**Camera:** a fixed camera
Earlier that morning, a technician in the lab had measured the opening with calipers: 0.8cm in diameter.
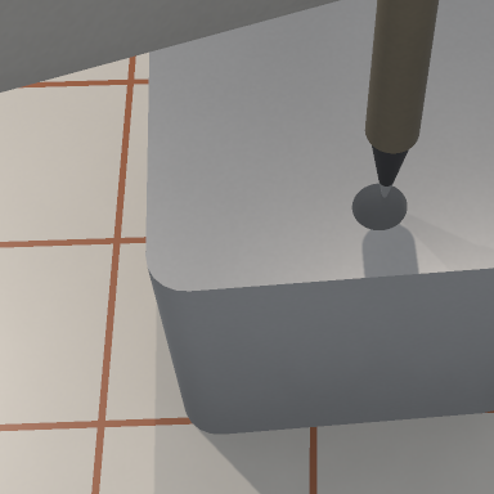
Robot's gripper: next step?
Tilt the held pen's top 5° to the left, pivoting on its bottom. Shift the held pen 0.07 cm to the left and 0.05 cm nearer to the camera. Then push it straight in.
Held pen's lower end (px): (384, 195)
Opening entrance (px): (379, 206)
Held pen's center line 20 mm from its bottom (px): (393, 119)
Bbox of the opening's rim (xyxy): [352, 183, 407, 230]
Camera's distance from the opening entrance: 24.2 cm
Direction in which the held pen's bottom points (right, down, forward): [-0.09, 0.58, 0.81]
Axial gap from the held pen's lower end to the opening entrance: 0.22 cm
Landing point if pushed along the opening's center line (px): (384, 203)
